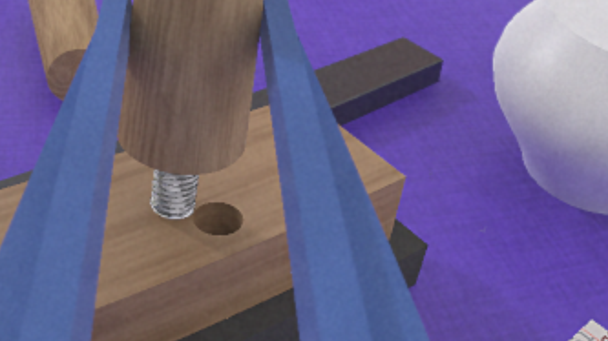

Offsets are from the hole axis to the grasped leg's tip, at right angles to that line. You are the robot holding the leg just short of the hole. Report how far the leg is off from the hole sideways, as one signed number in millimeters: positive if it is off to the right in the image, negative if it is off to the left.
-10.2 mm
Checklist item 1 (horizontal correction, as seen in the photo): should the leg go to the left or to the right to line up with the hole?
Right
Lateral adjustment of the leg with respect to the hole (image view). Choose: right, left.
Right
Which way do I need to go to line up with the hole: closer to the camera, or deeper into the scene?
Closer to the camera.
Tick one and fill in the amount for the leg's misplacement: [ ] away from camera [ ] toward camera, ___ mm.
Away from camera, 2.5 mm
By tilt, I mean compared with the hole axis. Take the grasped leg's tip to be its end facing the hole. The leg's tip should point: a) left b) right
b
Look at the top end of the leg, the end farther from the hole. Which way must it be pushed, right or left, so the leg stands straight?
Left
